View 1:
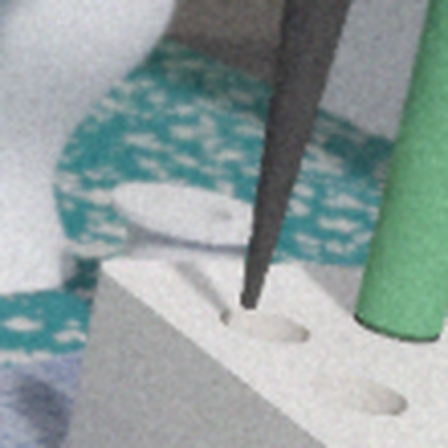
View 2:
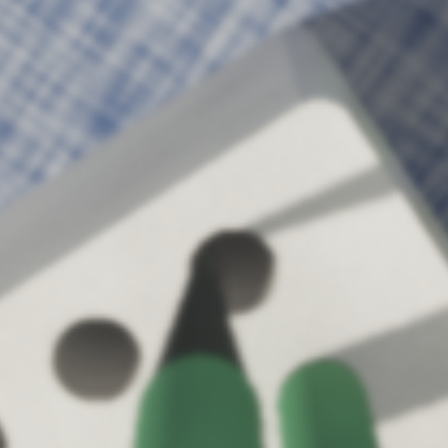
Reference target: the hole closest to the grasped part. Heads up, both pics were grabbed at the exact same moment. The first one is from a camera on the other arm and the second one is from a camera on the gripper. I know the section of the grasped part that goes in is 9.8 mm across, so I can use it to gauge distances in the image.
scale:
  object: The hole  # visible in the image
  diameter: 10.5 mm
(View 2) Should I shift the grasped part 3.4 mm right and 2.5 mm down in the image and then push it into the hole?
Yes. It's already straight, so go ahead.
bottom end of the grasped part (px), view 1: [248, 306]
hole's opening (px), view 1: [265, 326]
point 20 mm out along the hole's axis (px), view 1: [304, 154]
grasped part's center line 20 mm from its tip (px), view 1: [287, 130]
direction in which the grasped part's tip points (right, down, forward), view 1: [-0.21, 0.95, 0.22]
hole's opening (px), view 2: [233, 272]
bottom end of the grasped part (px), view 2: [202, 257]
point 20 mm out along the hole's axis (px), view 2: [235, 321]
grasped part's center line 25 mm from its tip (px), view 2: [201, 319]
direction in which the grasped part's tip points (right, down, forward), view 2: [-0.09, -0.22, 0.97]
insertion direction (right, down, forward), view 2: [-0.09, -0.22, 0.97]
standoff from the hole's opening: 2.9 mm
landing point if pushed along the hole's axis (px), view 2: [202, 251]
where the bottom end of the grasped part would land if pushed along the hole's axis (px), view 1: [242, 331]
